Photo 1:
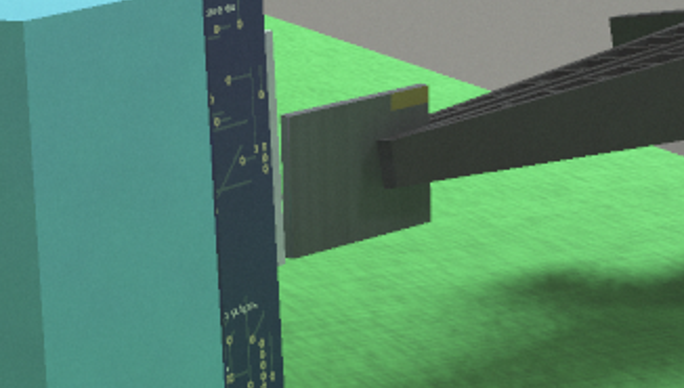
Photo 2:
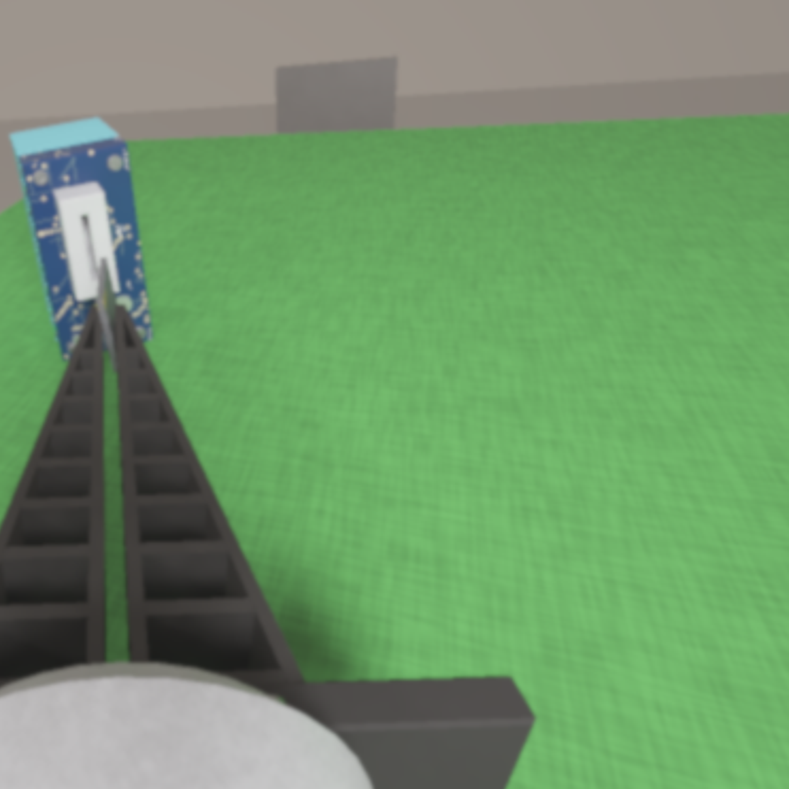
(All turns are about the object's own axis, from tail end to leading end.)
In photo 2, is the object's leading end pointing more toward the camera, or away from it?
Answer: away
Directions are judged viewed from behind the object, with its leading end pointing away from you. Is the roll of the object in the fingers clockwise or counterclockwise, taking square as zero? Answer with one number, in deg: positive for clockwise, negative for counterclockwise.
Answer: -11
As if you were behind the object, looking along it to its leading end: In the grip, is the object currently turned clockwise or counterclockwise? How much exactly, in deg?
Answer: counterclockwise, 11°
